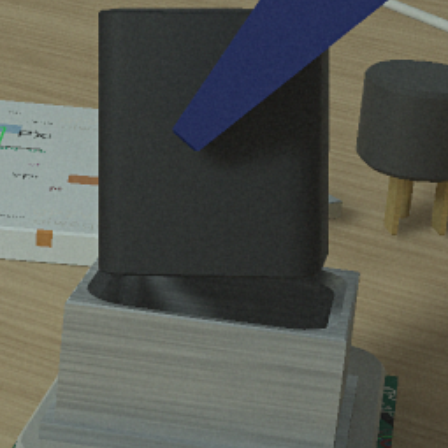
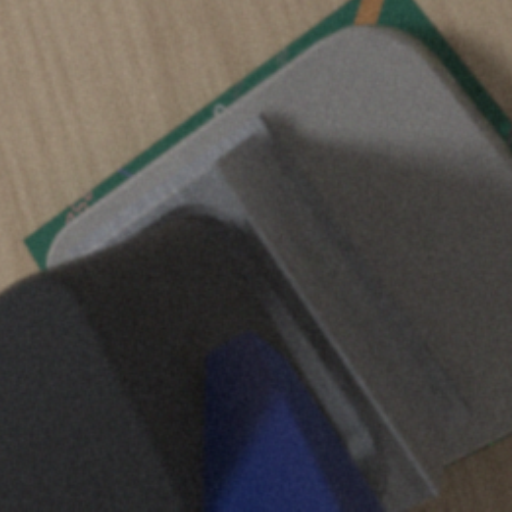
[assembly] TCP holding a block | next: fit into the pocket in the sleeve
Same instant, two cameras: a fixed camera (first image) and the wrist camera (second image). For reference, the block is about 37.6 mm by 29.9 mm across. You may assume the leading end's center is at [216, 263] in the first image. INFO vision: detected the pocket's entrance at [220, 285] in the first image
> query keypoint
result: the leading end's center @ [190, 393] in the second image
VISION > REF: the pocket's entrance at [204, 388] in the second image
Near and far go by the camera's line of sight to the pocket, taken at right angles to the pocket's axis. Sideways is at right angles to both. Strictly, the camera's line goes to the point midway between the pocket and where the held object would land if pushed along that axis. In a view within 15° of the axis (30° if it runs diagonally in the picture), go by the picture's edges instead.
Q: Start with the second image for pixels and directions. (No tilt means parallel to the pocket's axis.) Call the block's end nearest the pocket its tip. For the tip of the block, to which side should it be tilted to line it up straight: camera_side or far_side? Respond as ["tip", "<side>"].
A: ["tip", "camera_side"]
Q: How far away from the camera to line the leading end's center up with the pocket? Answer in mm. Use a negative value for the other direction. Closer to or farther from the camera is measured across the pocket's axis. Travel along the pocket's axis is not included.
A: +0.5
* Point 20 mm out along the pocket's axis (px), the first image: [232, 174]
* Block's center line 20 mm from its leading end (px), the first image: [216, 148]
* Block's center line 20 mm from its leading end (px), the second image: [134, 447]
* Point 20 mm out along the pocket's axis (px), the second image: [147, 470]
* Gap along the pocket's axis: 3.8 mm
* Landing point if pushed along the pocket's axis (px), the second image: [200, 380]
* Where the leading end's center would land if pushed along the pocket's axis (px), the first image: [214, 284]
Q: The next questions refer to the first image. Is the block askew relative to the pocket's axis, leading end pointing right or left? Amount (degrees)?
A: 6° right
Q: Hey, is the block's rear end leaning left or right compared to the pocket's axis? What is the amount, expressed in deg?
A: 6° left
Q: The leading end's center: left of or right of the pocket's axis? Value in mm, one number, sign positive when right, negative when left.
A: -1.1
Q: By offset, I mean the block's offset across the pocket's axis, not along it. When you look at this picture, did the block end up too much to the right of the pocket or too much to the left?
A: left
